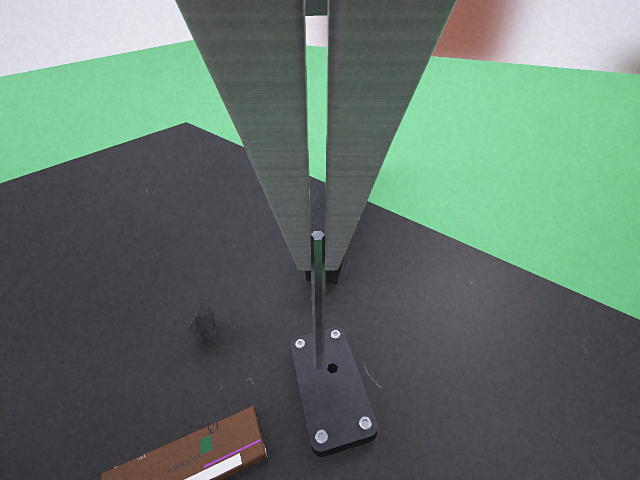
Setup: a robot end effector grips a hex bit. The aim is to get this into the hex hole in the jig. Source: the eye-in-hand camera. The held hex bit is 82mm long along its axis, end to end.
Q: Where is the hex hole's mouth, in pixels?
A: (332, 368)
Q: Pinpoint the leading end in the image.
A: (318, 365)
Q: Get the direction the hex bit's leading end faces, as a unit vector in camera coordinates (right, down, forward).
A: [0.00, 0.77, 0.63]
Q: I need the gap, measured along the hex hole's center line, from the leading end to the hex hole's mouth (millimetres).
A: 12.0
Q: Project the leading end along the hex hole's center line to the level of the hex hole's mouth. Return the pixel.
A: (320, 377)
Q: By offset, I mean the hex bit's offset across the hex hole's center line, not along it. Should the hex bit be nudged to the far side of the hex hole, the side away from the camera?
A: Yes
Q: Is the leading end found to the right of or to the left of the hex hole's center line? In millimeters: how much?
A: 6.7 mm left
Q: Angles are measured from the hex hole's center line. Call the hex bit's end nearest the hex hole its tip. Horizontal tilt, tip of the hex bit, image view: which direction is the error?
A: Left
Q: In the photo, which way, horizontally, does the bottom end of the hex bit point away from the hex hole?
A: Left
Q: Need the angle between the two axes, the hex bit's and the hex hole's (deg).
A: 4
